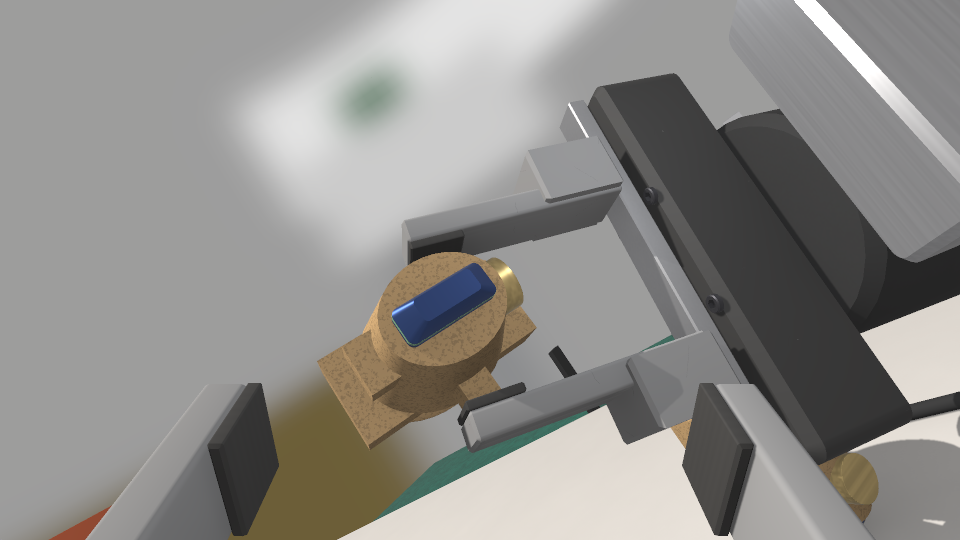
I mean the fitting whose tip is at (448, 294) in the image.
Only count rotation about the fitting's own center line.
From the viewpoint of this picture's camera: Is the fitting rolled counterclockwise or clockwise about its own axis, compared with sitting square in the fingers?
Counterclockwise
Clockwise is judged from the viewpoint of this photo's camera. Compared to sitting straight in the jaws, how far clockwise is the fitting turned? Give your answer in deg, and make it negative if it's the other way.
-16
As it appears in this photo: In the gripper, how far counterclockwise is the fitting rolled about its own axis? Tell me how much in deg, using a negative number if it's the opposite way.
16
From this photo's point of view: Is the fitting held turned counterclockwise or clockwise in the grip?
Counterclockwise
